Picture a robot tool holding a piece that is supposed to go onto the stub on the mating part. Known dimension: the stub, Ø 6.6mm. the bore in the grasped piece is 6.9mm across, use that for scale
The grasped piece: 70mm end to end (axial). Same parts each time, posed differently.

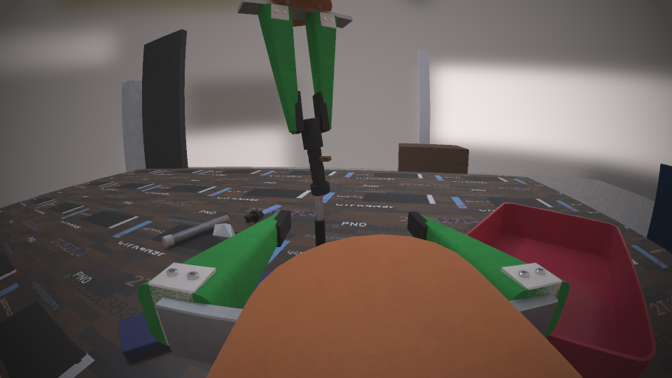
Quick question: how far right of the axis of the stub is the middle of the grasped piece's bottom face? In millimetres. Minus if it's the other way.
+2
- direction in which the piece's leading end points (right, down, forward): [0.14, 0.94, 0.32]

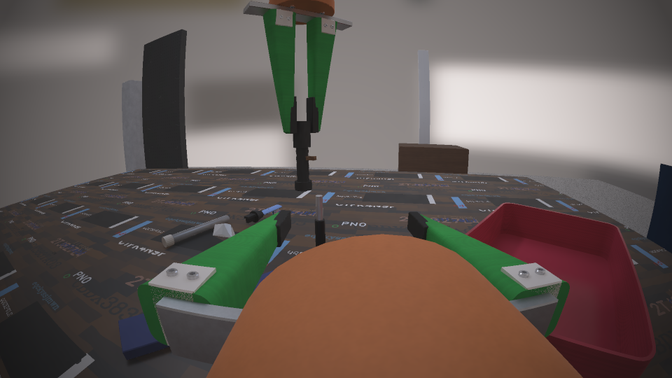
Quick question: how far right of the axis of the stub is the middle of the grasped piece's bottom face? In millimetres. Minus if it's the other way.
-15
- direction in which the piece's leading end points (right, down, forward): [0.01, 0.97, 0.22]

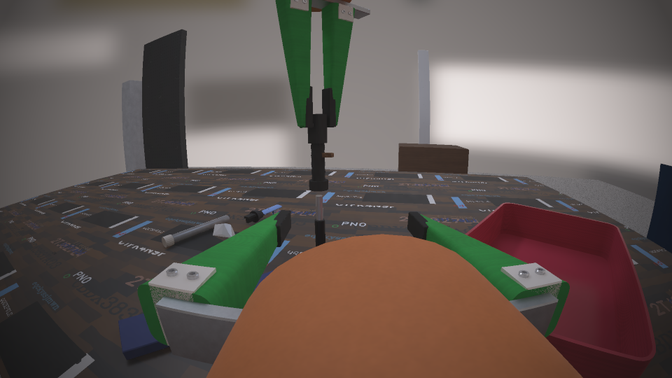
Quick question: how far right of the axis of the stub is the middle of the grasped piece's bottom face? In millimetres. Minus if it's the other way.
0
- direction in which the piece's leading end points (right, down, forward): [0.01, 0.97, 0.22]

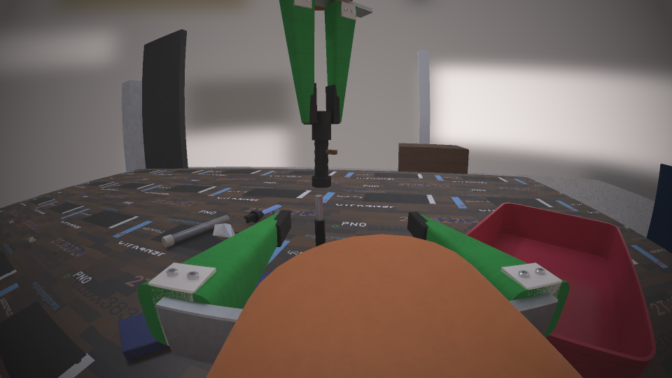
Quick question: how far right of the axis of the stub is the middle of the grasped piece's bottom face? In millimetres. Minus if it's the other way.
+3
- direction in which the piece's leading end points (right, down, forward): [-0.01, 0.97, 0.26]
